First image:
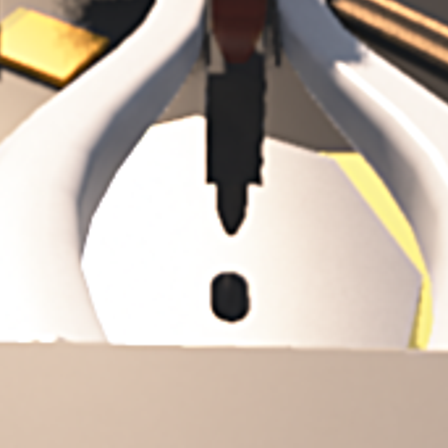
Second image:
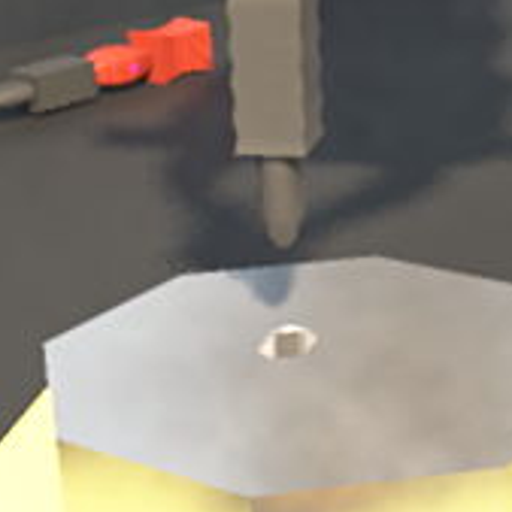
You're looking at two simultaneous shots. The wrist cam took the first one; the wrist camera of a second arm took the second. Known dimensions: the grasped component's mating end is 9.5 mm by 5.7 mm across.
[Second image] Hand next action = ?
It's lined up and straight, so slide it straight in.
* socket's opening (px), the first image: (229, 295)
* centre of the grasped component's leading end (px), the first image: (230, 227)
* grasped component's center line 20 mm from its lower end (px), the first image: (233, 132)
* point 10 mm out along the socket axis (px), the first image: (230, 251)
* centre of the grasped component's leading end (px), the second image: (284, 241)
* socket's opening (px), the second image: (288, 342)
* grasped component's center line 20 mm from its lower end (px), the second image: (278, 101)
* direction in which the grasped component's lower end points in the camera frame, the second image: [0.04, 0.86, 0.51]
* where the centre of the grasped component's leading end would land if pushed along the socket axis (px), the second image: (289, 341)
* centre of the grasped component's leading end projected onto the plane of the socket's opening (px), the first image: (228, 296)
